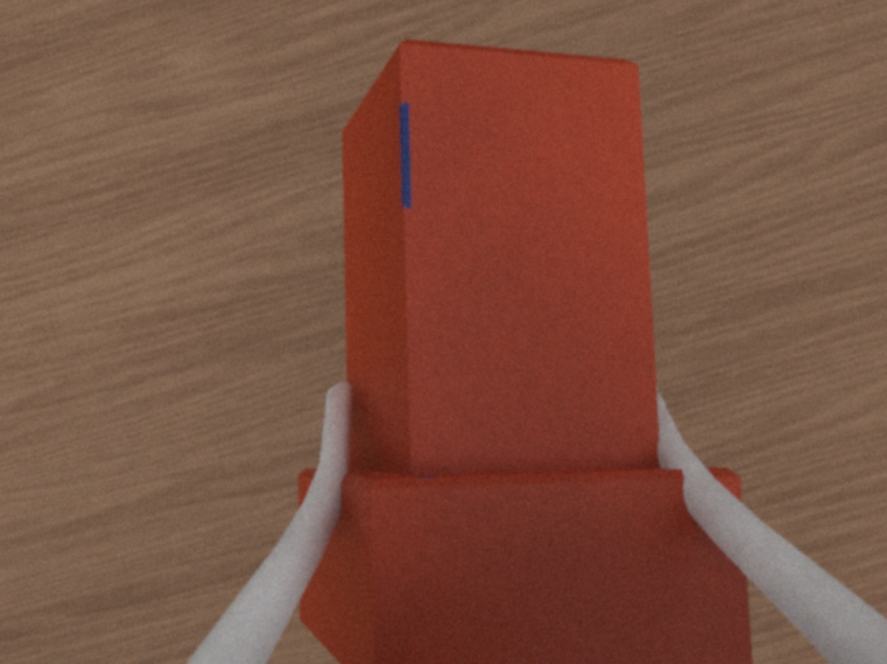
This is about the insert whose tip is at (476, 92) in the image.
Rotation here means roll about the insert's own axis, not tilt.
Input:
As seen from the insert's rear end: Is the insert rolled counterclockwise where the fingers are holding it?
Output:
No
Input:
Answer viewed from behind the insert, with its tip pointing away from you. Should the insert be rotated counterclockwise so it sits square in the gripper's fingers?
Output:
Yes
